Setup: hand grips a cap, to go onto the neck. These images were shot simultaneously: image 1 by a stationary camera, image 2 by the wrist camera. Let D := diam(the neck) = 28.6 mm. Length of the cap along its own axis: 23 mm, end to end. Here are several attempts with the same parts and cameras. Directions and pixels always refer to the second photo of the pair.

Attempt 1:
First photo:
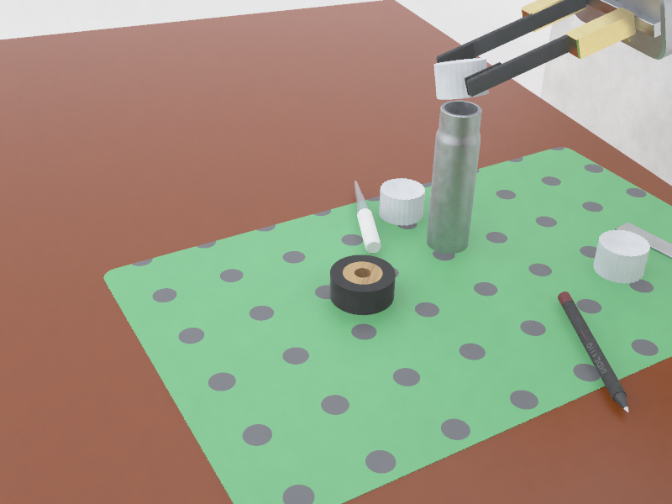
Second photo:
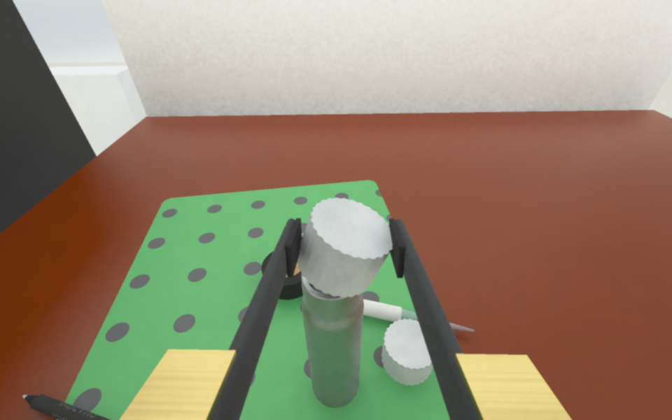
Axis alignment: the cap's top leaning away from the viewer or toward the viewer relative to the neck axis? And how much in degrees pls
0 deg
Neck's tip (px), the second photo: [331, 273]
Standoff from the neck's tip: 8.3 mm

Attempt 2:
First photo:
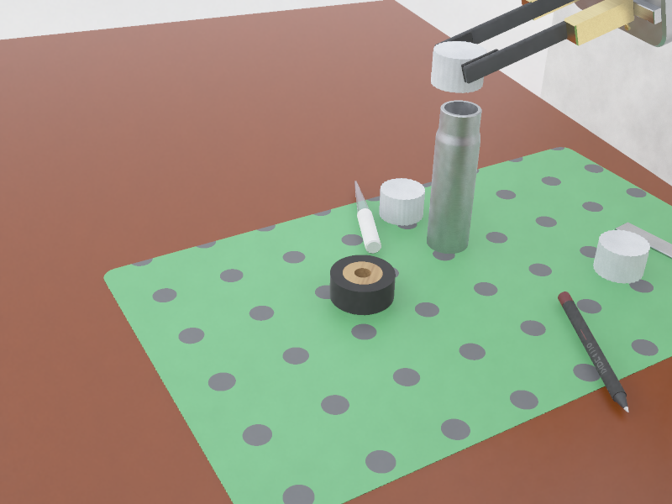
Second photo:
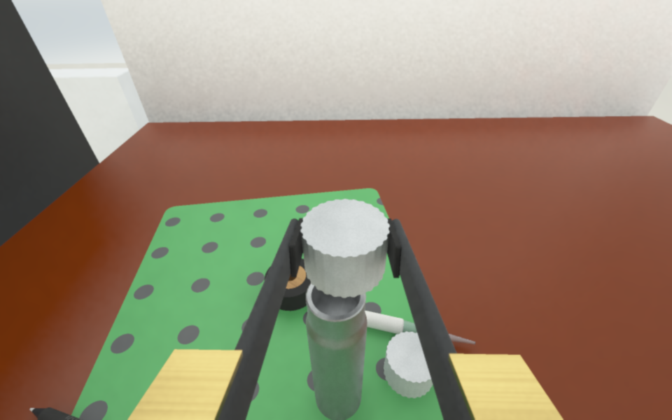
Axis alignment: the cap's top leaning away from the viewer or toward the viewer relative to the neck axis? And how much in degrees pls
0 deg
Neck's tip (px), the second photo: [335, 294]
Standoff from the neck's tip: 17.3 mm

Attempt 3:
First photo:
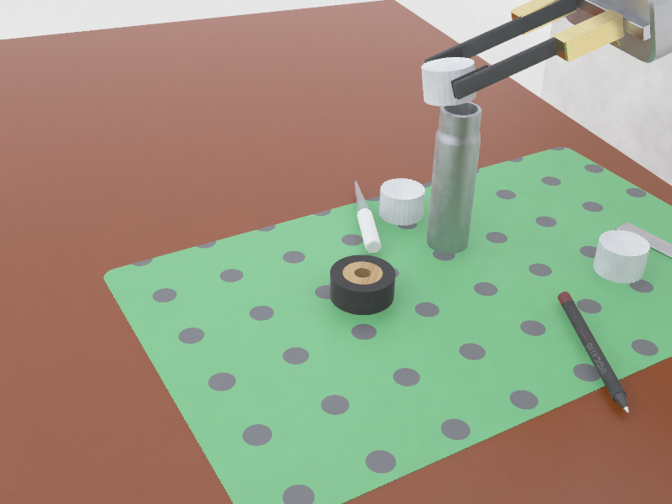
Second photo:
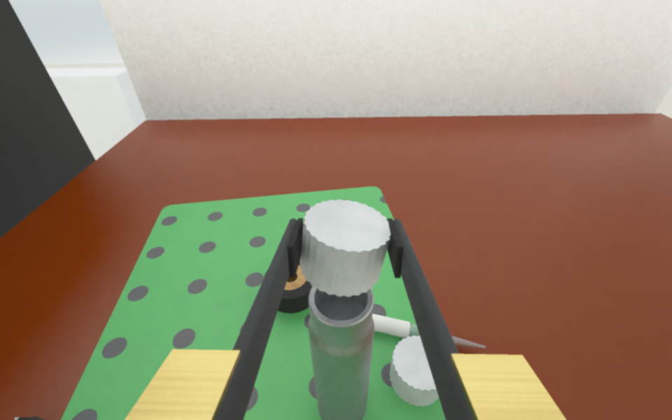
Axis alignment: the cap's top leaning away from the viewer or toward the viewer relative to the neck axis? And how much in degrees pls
Away, 5 deg
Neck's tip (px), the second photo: [341, 296]
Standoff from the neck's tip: 9.1 mm

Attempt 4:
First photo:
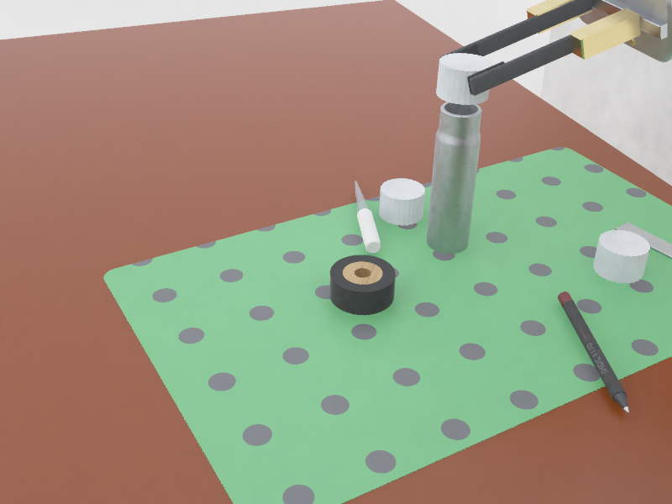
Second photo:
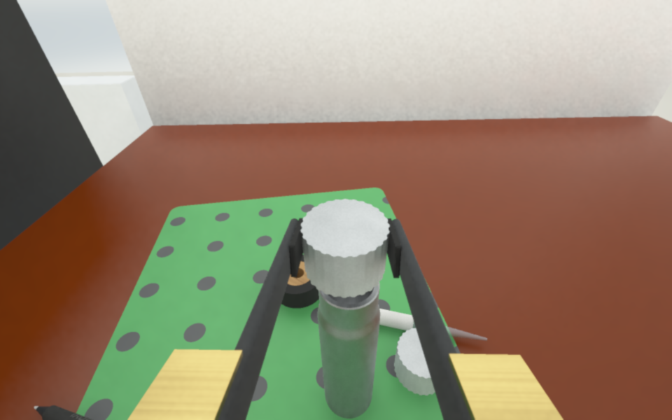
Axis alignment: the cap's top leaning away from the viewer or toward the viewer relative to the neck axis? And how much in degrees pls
Toward, 1 deg
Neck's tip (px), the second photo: [348, 282]
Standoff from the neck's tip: 10.7 mm

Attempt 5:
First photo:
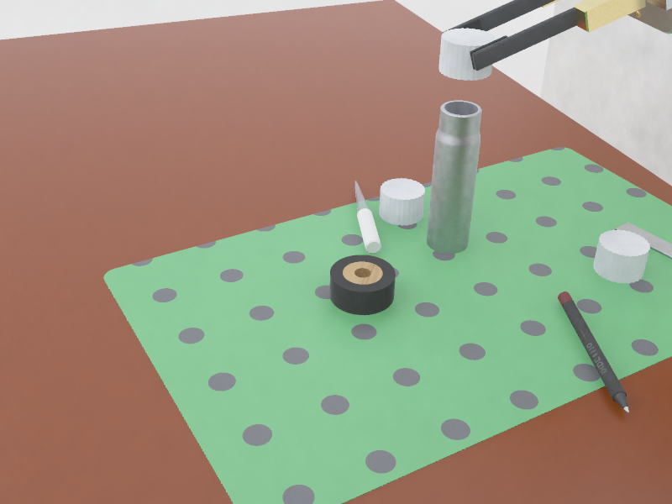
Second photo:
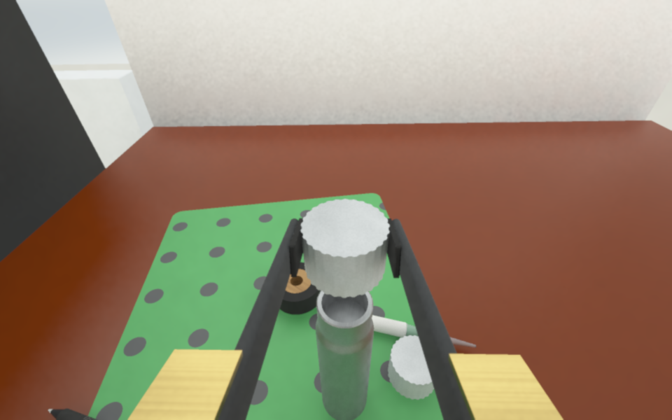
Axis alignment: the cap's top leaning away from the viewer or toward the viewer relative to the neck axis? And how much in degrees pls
0 deg
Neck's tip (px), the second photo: [344, 301]
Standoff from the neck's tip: 27.3 mm

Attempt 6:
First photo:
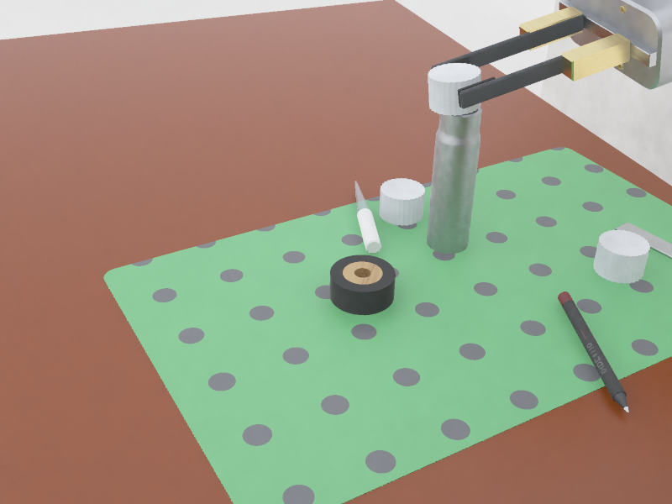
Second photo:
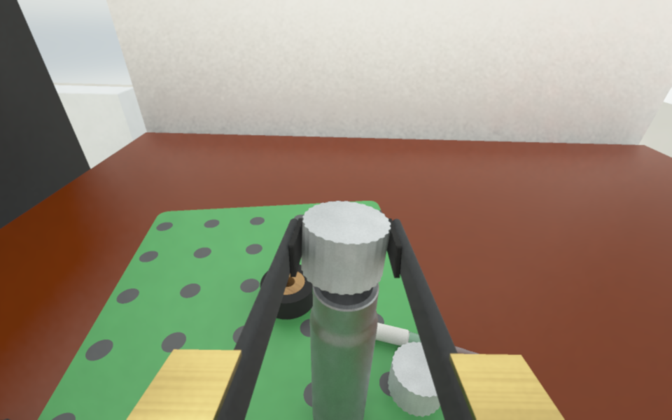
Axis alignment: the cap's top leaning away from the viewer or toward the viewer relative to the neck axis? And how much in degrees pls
Away, 6 deg
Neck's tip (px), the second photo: [345, 283]
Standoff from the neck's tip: 4.1 mm
